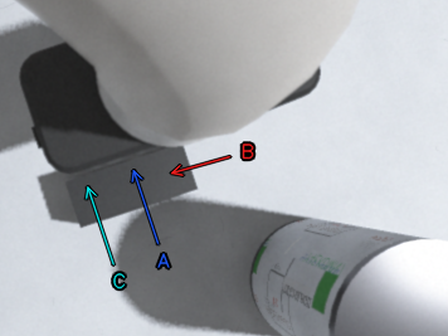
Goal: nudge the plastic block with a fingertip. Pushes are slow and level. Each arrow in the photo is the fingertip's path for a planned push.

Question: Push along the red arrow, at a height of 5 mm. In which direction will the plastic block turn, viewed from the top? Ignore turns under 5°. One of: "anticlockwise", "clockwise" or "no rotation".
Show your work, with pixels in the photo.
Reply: The push goes from (229, 156) to (171, 173).
In the photo, it goes mostly left.
The center of mass is at (130, 185).
The push's line passes through the center of mass.
Pushing left, through the center of mass, slides it with almost no turn.
Answer: no rotation
